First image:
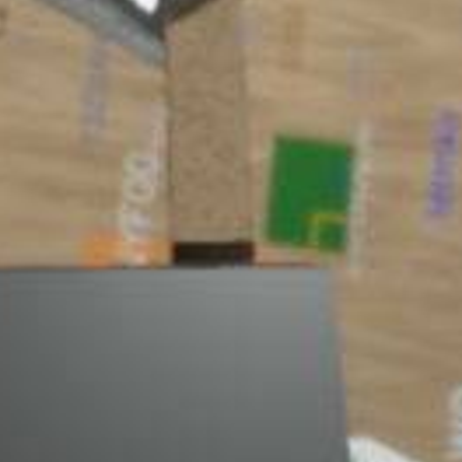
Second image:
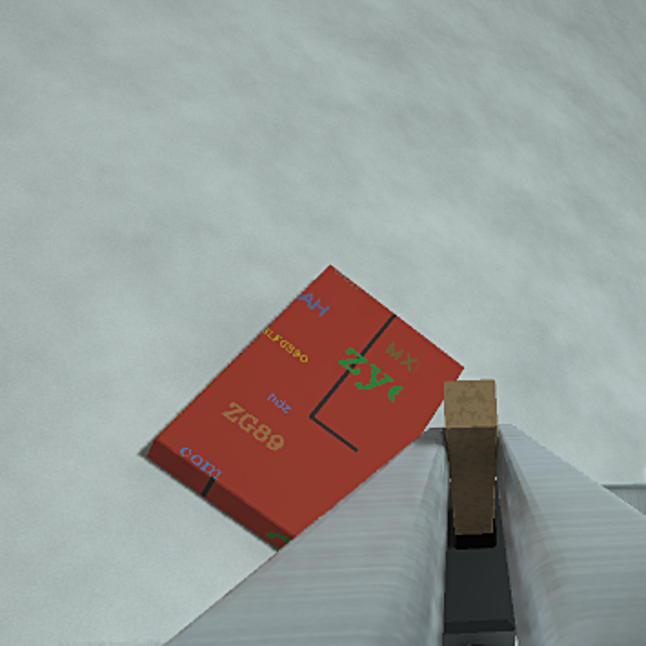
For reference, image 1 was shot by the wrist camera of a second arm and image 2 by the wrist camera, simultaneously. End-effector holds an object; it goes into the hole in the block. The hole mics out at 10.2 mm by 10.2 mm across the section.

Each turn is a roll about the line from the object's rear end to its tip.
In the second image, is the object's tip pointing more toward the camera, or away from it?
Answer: Away

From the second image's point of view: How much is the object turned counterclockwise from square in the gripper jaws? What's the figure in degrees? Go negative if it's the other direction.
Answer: 0
